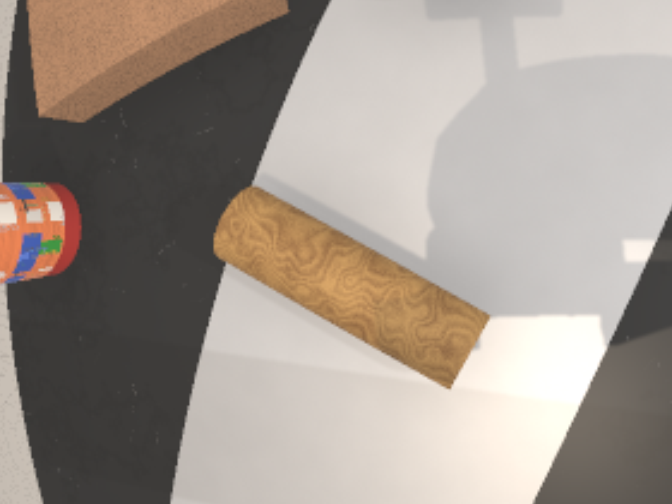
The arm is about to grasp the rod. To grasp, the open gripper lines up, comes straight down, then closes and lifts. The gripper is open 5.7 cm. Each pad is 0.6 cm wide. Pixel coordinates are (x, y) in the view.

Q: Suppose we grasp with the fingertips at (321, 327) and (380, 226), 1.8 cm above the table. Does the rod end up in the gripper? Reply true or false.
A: true
